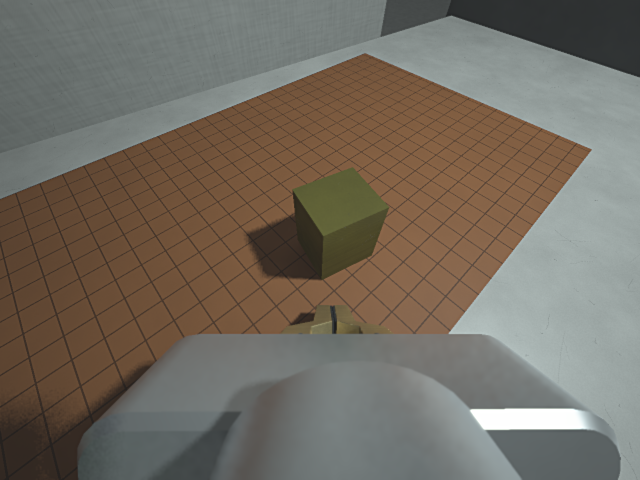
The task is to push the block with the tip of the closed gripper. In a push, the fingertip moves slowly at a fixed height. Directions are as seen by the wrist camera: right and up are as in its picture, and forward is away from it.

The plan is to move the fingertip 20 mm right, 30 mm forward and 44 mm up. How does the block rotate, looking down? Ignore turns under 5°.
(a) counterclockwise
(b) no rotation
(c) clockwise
a
